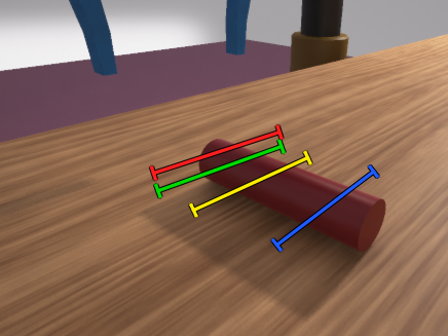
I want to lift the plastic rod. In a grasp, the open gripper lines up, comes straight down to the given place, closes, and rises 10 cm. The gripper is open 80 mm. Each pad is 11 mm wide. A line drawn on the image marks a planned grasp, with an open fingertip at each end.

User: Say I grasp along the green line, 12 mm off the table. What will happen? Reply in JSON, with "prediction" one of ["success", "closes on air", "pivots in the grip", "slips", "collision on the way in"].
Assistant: {"prediction": "success"}
